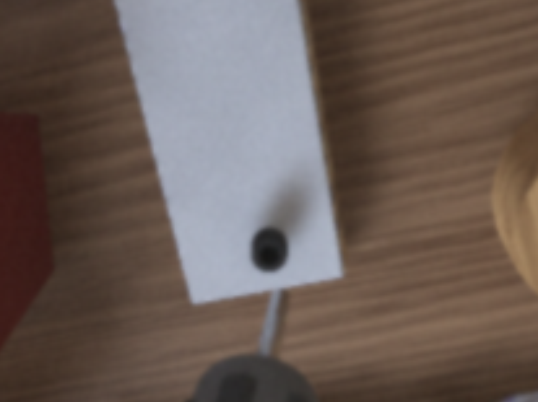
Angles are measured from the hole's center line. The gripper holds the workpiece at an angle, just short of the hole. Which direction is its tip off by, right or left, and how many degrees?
Right, 6 degrees
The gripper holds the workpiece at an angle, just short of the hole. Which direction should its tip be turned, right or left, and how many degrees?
Left, 6 degrees
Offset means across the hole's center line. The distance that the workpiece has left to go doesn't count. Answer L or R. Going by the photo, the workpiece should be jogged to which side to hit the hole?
L
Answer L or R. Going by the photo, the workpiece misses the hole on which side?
R
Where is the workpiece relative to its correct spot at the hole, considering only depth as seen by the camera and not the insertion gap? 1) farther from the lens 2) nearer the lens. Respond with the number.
1
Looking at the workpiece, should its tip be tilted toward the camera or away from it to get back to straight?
away
